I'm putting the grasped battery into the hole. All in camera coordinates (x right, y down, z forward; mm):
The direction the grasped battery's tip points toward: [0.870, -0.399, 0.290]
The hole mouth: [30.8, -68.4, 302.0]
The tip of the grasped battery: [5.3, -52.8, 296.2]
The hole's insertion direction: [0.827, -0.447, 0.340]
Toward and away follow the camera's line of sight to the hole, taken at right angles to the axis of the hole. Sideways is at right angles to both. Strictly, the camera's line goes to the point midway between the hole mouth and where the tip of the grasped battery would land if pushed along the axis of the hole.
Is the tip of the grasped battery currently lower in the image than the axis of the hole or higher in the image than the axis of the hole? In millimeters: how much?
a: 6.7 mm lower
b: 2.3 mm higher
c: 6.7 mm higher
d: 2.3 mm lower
d
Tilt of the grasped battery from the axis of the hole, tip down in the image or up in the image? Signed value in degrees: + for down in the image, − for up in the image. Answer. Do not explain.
3.0
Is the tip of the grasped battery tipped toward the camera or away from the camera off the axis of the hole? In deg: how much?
toward, 3.5°
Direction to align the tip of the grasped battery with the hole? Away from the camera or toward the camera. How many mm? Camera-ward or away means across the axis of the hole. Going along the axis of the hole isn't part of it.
toward, 4.3 mm
